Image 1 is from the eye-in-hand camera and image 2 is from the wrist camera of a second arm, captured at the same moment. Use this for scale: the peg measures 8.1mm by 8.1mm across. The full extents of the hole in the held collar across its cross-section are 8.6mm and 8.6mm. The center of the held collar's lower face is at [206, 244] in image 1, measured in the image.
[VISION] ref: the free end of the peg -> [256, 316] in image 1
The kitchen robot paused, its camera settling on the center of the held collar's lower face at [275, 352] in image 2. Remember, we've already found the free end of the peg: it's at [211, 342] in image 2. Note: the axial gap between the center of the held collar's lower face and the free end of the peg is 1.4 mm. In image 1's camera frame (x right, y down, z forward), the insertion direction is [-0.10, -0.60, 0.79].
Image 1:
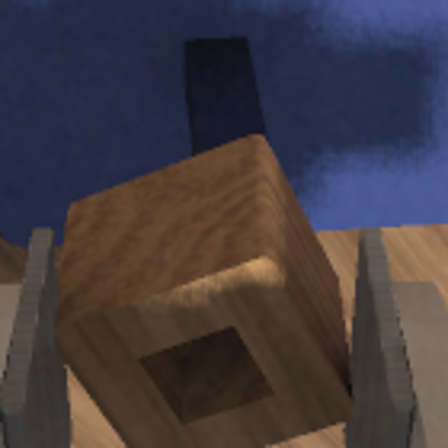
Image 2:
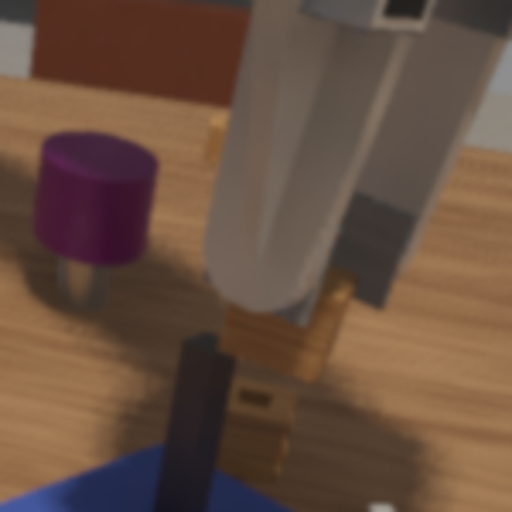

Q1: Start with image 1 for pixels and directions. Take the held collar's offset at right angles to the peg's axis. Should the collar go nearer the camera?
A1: No
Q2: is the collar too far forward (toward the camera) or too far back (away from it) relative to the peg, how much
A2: too far forward, 12.1 mm
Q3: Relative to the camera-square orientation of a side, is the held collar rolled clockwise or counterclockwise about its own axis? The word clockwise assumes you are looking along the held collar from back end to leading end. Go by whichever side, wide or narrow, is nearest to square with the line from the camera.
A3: Counterclockwise
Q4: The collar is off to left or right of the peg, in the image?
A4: Left
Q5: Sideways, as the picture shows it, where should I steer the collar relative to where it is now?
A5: Further right
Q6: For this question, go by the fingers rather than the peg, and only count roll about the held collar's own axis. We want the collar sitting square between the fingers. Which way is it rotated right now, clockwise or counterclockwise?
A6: Right now it's rotated counterclockwise, by 25°.
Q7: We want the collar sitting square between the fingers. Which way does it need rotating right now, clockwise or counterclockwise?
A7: It needs rotating clockwise, by 25°.
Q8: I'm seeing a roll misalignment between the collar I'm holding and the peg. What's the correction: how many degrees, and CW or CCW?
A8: 25° CW
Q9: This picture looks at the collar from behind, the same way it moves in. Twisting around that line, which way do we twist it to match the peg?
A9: Clockwise.
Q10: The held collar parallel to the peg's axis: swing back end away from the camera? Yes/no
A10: Yes
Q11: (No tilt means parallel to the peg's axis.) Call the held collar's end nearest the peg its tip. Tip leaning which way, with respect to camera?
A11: Away from the camera.
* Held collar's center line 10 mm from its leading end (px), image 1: [207, 317]
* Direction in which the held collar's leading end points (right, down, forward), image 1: [-0.01, -0.55, 0.83]
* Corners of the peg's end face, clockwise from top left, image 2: [182, 339], [208, 331], [240, 345], [214, 354]
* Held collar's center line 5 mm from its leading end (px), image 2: [282, 329]
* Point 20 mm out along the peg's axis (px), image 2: [228, 248]
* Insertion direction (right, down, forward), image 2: [-0.09, 0.89, 0.45]
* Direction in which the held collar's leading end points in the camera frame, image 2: [-0.19, 0.88, 0.43]
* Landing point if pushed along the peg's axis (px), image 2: [273, 358]
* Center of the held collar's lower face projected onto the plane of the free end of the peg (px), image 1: [205, 234]
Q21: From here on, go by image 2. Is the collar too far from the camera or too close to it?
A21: Too close to the camera, by 2.2 mm.
